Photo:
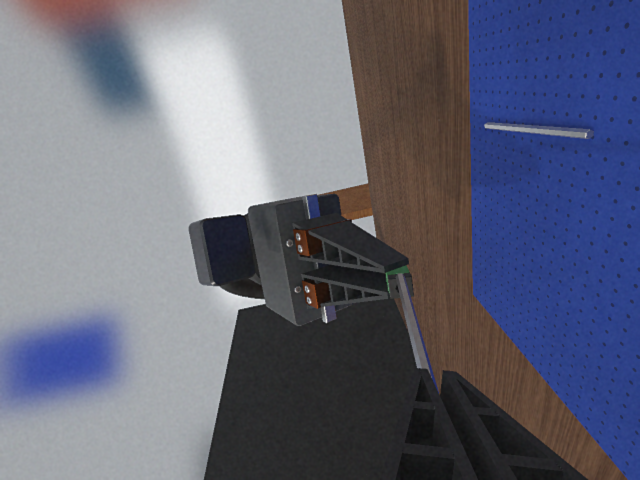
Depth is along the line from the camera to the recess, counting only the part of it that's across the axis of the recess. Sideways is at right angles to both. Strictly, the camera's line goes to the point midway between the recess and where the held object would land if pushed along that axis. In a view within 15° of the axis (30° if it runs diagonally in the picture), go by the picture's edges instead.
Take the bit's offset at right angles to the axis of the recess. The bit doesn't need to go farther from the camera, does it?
Yes, it does.
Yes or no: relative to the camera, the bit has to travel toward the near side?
No
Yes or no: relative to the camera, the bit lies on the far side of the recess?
No
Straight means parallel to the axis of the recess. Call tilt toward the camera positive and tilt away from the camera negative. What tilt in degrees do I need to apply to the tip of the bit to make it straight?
-10°
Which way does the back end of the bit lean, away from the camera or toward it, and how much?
Away from the camera, 10 degrees.
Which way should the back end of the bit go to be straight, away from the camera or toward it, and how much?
Toward the camera, 10 degrees.
